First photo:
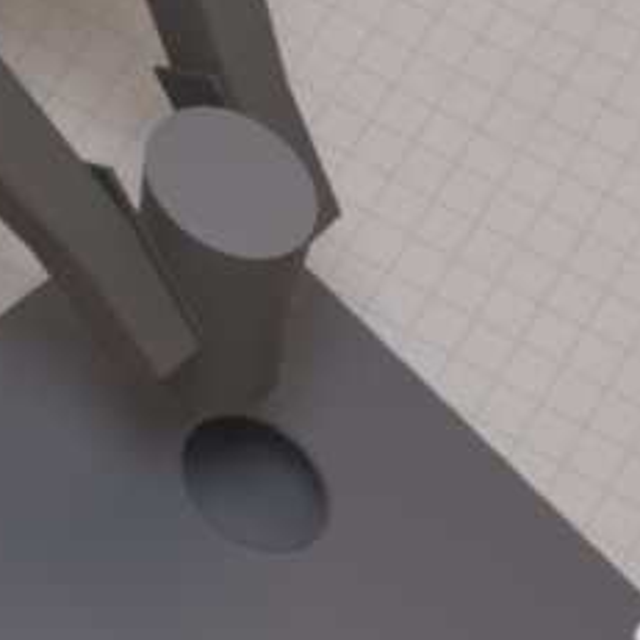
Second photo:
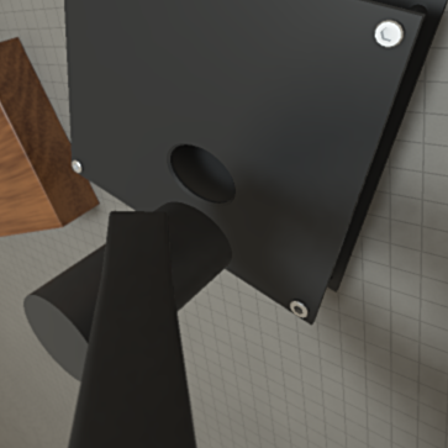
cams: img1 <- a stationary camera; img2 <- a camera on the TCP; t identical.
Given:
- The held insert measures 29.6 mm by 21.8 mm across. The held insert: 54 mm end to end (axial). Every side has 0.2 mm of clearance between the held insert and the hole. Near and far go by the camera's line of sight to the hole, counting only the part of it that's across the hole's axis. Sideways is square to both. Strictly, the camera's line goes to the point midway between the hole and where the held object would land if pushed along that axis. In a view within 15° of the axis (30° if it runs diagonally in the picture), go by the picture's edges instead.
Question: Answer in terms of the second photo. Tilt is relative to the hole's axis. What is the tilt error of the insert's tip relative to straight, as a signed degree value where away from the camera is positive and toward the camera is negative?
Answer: +2°
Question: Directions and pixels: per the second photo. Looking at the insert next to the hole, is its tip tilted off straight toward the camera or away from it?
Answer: Its tip is tilted off away from the camera.
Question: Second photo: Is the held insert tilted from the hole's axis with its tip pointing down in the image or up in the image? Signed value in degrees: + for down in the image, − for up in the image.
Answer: +1
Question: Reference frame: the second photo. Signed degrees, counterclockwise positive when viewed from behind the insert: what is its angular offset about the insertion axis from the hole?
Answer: +3
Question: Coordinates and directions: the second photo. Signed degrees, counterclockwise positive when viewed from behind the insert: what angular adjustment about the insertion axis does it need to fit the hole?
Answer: -3
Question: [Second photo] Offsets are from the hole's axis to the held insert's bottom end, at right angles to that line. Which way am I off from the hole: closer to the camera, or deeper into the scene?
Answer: Closer to the camera.
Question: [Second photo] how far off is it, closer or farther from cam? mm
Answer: closer, 9.5 mm
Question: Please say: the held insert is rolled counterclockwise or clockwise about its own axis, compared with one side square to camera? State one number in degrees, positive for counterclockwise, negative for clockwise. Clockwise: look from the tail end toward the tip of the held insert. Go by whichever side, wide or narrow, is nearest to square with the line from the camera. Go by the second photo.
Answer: +34
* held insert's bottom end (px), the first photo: x=203, y=341
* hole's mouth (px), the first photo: x=254, y=478
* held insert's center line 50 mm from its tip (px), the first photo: x=228, y=194
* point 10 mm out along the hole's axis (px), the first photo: x=261, y=454
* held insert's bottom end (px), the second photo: x=193, y=235
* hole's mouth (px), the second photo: x=199, y=175
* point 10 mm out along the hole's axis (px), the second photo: x=182, y=187
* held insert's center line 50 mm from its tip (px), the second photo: x=71, y=329
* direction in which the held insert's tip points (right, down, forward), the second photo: [0.66, -0.34, 0.67]
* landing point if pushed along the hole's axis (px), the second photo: x=239, y=197
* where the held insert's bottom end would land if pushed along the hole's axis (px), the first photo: x=188, y=411
